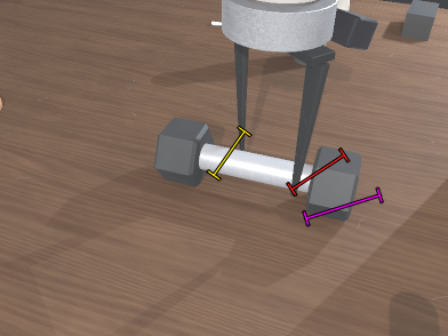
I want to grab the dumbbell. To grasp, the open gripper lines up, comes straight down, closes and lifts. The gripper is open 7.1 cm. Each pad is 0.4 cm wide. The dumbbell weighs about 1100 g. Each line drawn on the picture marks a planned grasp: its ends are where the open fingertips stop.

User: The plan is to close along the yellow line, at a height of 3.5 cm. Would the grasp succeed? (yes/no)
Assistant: no
